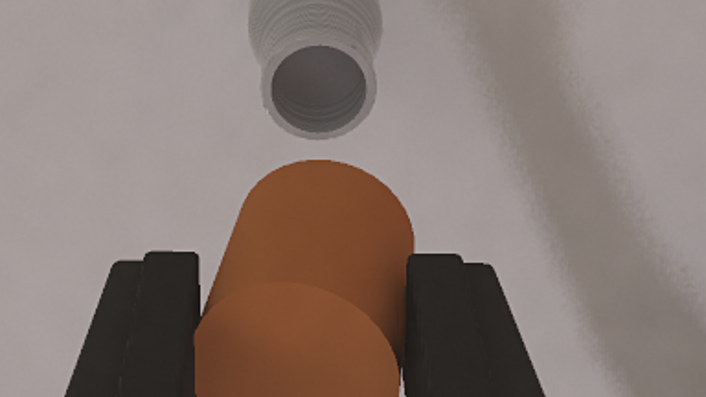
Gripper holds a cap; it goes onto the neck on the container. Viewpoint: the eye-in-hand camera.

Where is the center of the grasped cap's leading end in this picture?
(325, 238)

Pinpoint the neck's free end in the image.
(318, 89)

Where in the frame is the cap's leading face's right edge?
(414, 242)

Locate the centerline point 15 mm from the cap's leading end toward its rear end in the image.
(308, 309)

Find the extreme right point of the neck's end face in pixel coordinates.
(377, 86)

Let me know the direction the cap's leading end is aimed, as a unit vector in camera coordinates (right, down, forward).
[0.17, -0.29, 0.94]

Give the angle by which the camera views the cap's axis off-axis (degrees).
33

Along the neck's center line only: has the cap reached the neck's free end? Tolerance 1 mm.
no

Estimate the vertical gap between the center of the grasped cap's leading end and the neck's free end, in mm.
30.7

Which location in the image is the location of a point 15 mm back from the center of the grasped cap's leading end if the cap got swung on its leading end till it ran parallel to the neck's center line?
(328, 310)

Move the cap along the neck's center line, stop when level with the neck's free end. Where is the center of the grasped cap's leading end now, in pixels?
(319, 127)

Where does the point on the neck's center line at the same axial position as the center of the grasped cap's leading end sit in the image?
(324, 195)

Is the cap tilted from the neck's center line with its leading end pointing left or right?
right

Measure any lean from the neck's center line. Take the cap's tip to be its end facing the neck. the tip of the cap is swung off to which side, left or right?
right

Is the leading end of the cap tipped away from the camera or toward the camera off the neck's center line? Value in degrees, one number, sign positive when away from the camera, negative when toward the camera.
1

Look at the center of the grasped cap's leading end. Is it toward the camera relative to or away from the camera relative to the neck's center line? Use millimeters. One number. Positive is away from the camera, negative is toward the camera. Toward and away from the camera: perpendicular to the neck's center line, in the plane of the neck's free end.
6.2
